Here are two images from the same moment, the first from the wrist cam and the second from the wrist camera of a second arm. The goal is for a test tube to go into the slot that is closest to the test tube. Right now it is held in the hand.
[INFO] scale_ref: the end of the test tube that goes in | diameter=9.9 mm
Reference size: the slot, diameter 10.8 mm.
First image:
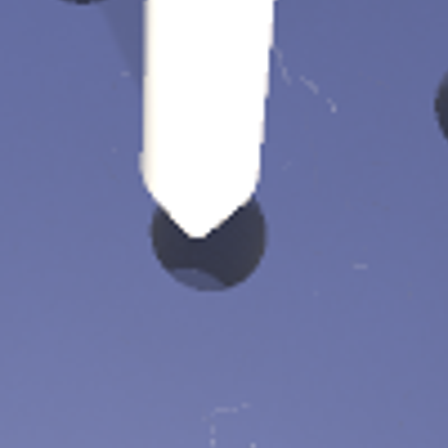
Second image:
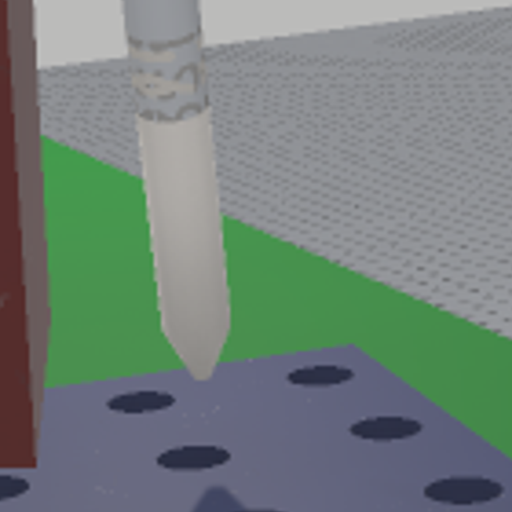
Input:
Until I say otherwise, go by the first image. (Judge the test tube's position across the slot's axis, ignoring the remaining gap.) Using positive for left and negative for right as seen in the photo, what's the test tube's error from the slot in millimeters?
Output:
+1.9 mm
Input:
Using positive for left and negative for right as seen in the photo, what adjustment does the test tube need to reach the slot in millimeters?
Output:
-1.9 mm
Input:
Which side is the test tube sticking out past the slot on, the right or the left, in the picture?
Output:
left
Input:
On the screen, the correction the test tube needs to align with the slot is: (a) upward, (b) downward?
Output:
(a) upward
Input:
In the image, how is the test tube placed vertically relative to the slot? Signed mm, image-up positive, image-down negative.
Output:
-2.1 mm
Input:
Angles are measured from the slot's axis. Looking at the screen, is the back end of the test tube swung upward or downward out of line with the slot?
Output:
upward
